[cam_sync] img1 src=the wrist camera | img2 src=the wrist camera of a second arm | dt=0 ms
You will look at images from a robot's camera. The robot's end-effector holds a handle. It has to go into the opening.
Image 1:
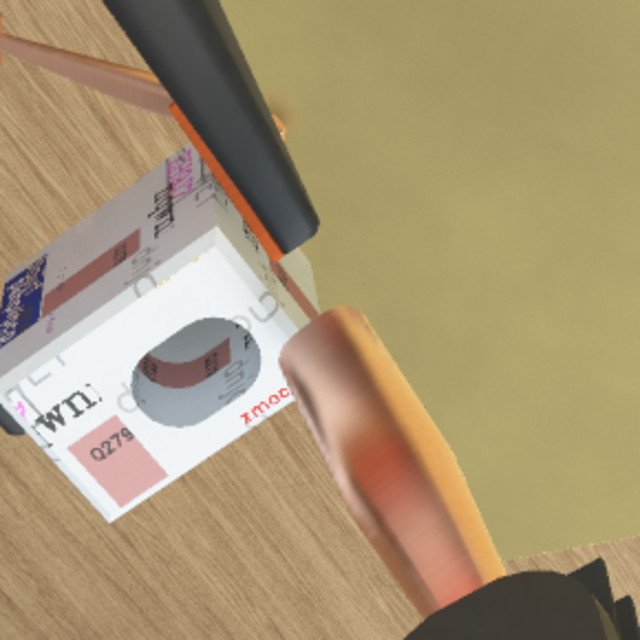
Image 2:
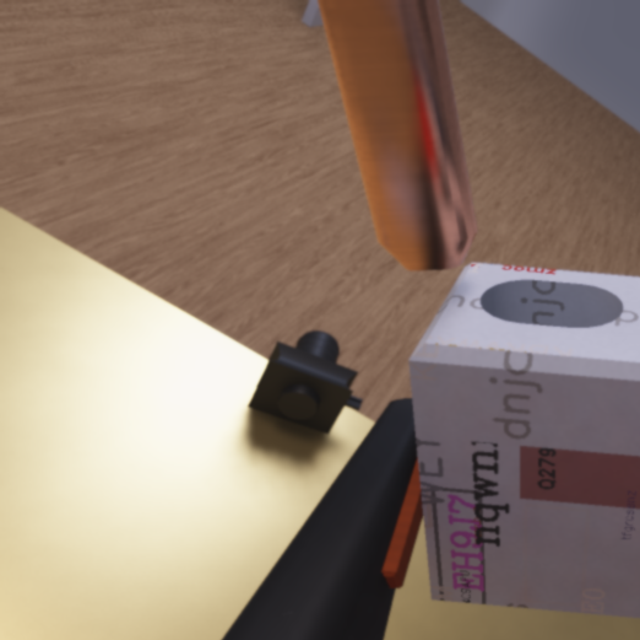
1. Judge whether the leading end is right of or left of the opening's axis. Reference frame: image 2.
Left

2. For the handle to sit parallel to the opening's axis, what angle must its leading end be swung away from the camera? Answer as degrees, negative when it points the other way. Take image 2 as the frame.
2

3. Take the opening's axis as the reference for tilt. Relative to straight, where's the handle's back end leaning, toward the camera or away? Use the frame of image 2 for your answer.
It's leaning away from the camera.

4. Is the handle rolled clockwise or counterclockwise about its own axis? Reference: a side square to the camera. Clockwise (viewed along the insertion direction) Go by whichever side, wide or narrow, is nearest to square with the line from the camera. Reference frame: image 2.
Clockwise

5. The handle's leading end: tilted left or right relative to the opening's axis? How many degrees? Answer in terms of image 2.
Right, 8 degrees

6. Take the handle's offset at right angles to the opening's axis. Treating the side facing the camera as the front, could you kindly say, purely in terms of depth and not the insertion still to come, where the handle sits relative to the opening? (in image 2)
Behind it

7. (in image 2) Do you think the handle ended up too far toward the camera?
No
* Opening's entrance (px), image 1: (196, 373)
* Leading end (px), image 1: (317, 335)
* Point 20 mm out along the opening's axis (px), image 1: (199, 445)
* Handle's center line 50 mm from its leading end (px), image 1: (409, 497)
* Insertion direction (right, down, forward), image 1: [-0.09, -0.50, 0.86]
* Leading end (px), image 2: (434, 263)
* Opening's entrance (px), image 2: (552, 302)
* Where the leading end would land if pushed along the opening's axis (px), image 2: (434, 276)
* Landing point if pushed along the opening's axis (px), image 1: (316, 329)

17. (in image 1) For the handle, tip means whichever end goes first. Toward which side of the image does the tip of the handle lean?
Left

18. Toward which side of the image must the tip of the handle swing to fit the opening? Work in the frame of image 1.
Right
